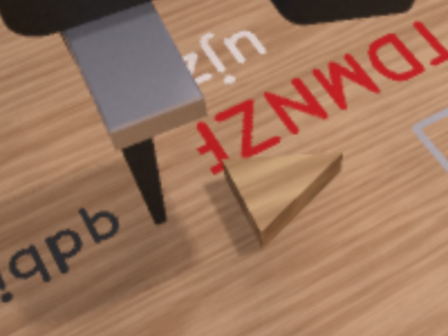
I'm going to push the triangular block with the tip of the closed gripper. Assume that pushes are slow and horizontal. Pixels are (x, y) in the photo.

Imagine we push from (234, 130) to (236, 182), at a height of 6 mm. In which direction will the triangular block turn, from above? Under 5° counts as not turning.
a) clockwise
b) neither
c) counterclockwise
c
